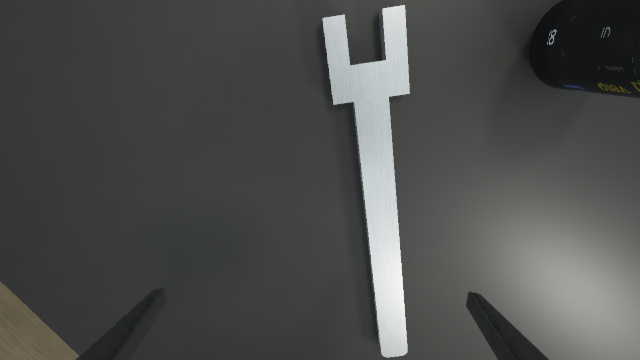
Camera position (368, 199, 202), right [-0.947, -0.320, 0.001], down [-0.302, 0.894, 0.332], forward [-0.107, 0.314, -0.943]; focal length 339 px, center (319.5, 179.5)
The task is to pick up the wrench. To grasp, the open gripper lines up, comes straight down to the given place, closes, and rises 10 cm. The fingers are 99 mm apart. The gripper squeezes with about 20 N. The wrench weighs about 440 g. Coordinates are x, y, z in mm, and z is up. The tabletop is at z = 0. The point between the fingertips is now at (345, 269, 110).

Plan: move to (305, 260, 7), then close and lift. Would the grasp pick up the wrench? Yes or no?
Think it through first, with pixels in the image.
Open fingertips: (304, 192) and (463, 194)
Their height above the table: 7 mm
Way in: clear.
The fingers overlap it by 5 mm from their tips.
Width at the pads: 19 mm
Once gripped, the pads press on it about 10° from head-on.
Weight: about 440 g
Center of mass: (379, 195), 2 mm horizontally from the middle of where it's gripped
The pads can hold that.
Answer: Yes

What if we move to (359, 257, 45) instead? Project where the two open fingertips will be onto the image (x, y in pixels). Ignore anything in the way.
(198, 183) and (398, 185)

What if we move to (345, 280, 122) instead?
(142, 349) and (465, 353)

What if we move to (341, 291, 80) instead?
(195, 291) and (423, 293)

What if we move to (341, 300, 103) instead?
(169, 351) and (431, 354)

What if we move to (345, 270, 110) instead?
(164, 298) and (464, 301)

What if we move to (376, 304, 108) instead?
(64, 346) and (342, 349)
